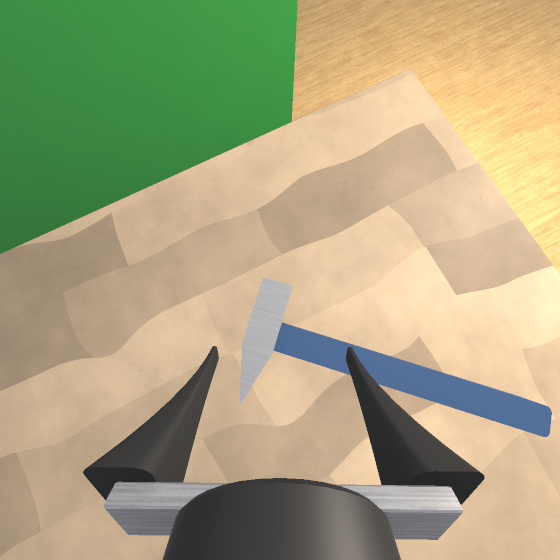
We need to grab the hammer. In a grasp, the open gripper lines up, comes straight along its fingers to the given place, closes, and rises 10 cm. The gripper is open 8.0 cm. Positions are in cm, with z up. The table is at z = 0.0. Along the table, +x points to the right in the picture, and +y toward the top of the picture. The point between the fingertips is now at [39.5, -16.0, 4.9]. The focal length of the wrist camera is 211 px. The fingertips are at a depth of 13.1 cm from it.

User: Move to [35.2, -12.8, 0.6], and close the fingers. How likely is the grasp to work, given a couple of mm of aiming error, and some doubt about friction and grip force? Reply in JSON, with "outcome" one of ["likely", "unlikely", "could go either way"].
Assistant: {"outcome": "unlikely"}
